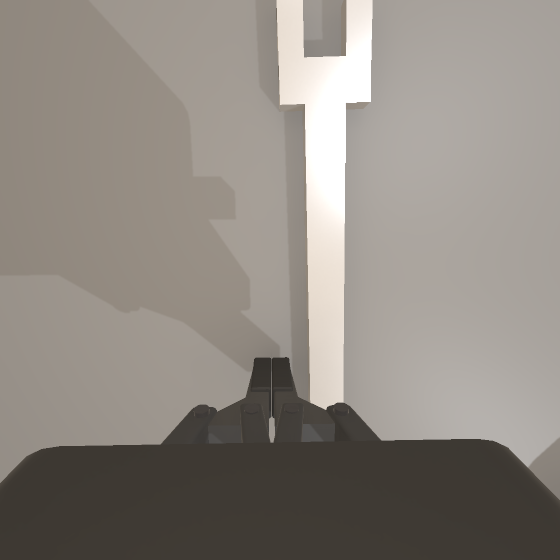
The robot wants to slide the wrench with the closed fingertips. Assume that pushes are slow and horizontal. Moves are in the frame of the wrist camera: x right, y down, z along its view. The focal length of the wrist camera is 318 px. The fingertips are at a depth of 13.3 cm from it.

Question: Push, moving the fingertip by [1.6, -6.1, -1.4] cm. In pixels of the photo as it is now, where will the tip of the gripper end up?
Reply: [314, 217]

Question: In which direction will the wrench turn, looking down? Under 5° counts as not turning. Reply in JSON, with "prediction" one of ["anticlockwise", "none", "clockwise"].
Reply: {"prediction": "none"}
